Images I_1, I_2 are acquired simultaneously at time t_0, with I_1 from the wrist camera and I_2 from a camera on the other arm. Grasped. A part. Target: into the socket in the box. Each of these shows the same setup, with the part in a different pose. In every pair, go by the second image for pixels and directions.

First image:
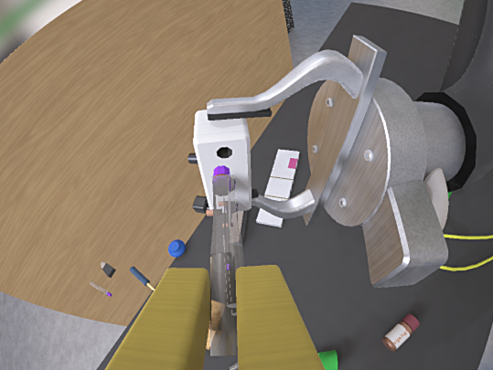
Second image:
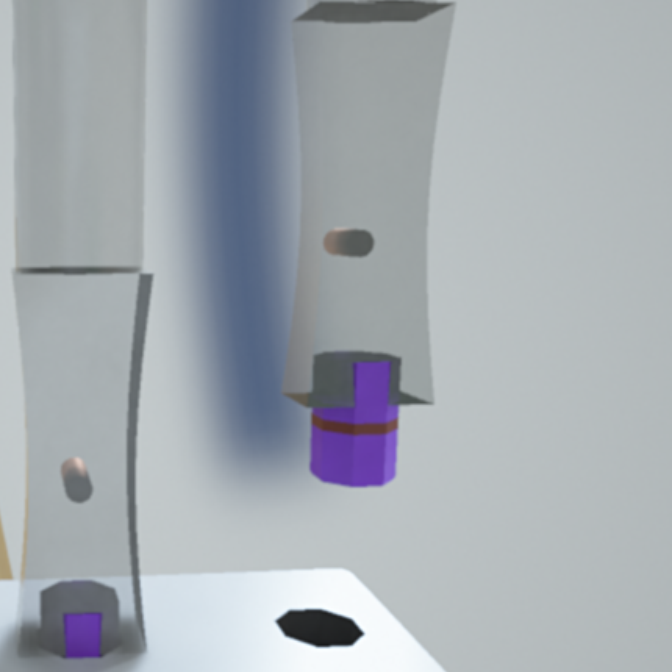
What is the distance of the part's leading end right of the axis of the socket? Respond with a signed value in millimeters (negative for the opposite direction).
1.6

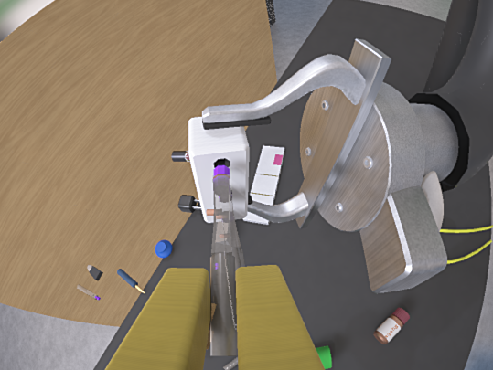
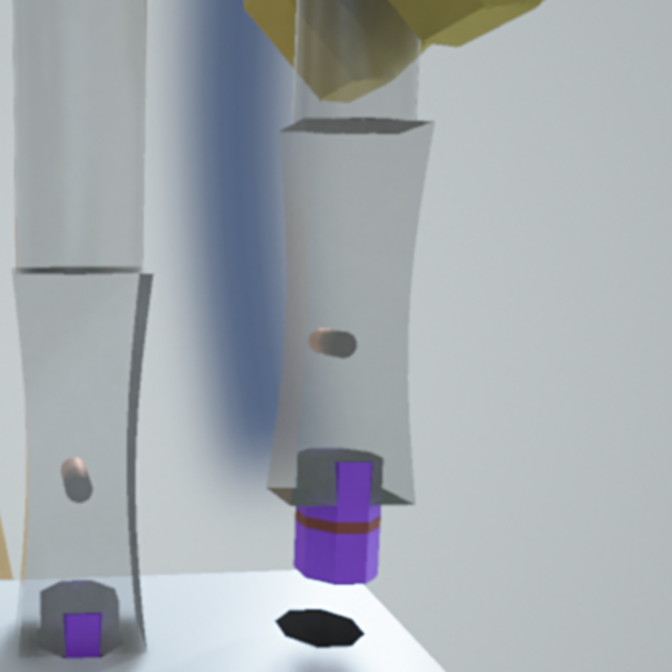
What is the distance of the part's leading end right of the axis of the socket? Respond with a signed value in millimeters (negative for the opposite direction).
0.9

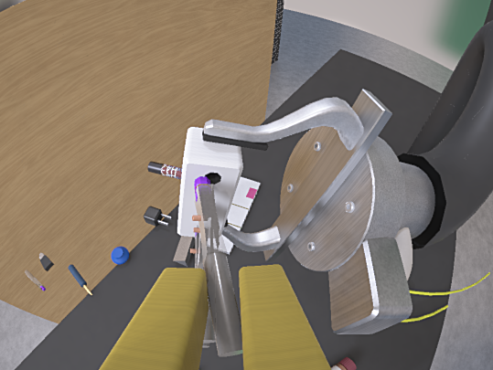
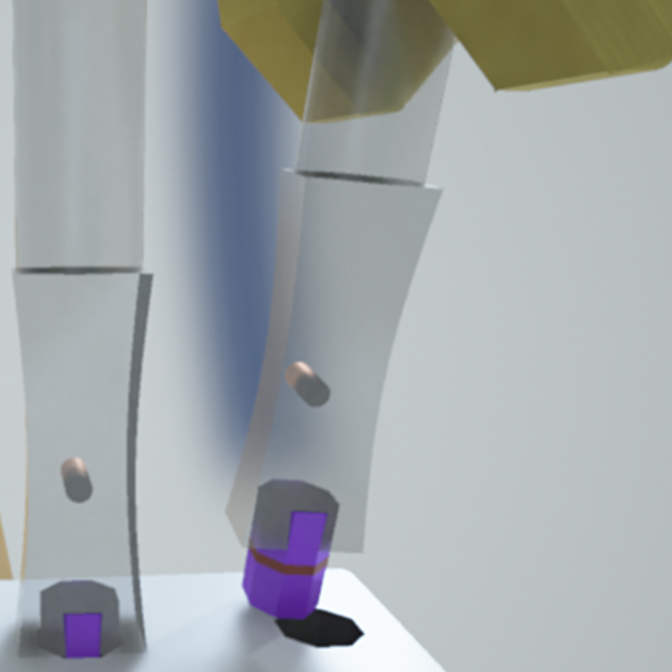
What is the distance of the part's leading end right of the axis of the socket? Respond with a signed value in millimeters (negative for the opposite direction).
-3.0

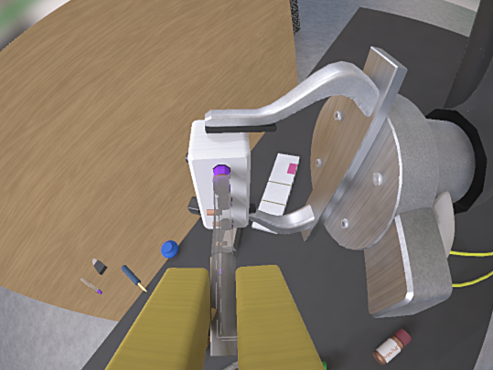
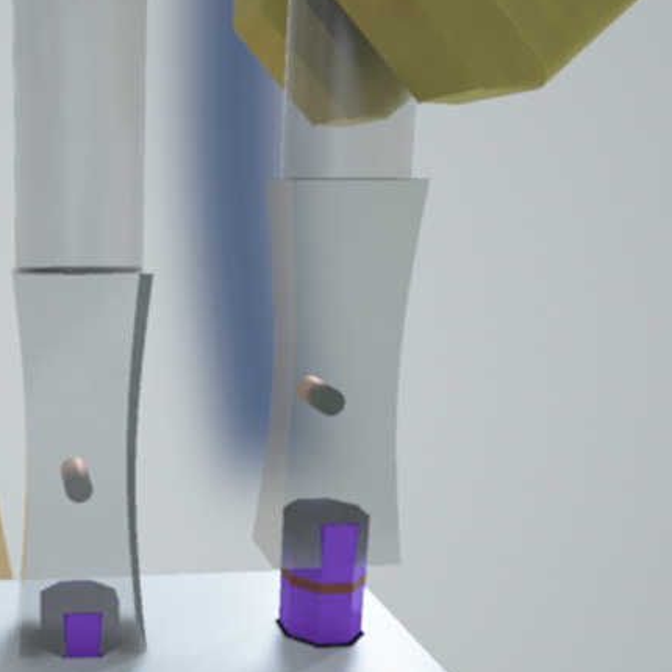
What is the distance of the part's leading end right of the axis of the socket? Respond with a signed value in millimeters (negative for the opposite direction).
0.0

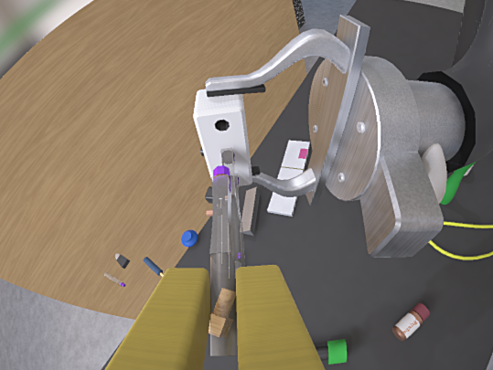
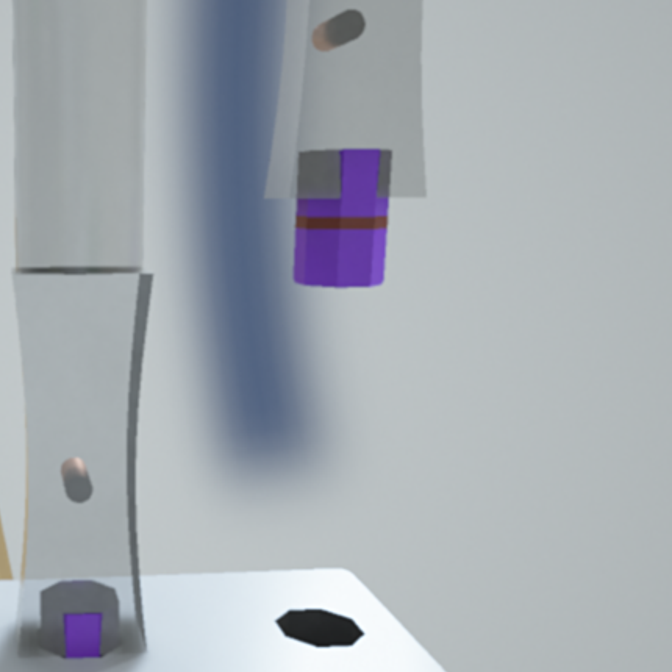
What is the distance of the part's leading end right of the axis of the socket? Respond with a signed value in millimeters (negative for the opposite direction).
-0.1
